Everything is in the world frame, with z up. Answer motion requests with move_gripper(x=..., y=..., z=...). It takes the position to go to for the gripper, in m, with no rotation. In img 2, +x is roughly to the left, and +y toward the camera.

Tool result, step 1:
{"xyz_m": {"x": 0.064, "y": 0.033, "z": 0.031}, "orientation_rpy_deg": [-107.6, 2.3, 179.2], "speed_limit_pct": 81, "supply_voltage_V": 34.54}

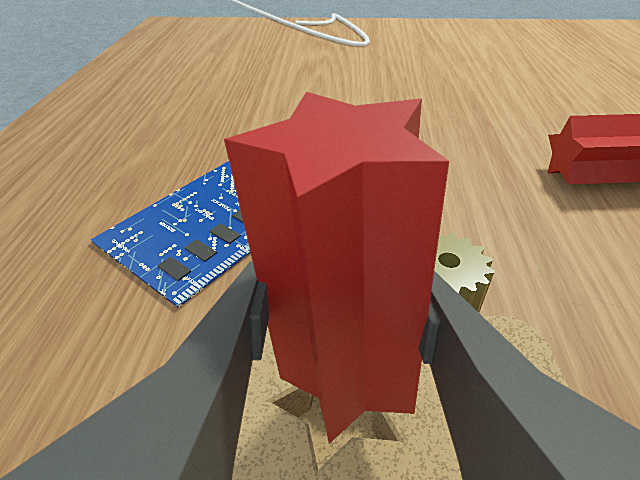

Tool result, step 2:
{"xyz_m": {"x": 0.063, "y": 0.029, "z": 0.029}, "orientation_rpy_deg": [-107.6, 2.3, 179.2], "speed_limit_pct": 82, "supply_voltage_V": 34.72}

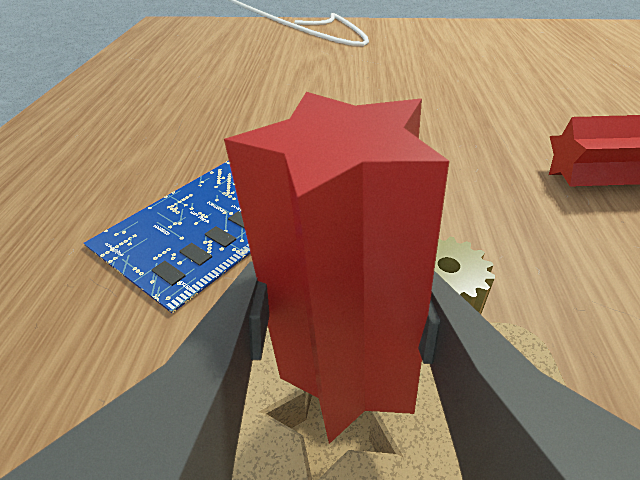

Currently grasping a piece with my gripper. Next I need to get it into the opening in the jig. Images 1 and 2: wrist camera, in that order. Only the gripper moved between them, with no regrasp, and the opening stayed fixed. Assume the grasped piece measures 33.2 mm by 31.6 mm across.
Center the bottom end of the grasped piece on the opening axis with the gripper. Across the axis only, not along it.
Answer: move_gripper(x=0.067, y=0.032, z=0.029)
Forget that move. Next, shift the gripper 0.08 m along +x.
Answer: move_gripper(x=0.143, y=0.029, z=0.029)
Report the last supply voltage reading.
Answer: 34.72 V
